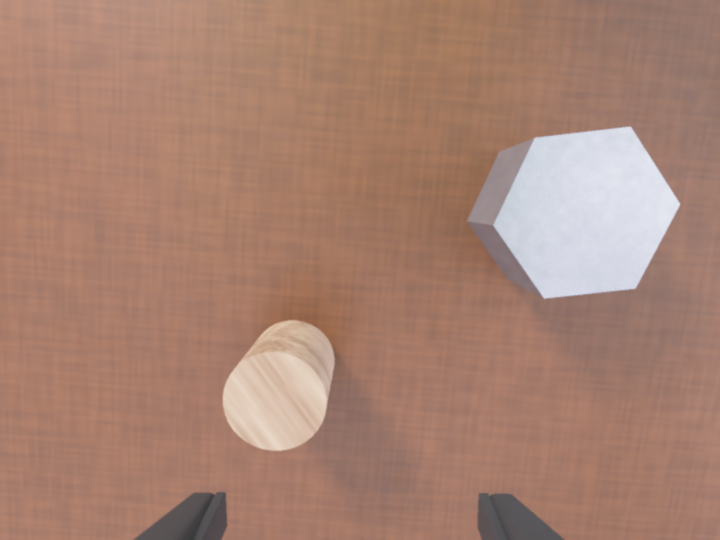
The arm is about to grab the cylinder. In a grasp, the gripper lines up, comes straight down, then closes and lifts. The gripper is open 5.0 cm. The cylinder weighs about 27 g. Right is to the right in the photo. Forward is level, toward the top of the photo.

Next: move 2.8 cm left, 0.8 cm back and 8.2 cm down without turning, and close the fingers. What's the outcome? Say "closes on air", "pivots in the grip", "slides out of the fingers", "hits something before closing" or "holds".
holds

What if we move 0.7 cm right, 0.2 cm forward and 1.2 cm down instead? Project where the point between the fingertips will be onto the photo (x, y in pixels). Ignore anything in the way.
(382, 466)

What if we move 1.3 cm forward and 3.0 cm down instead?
(353, 387)

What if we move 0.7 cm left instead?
(315, 508)
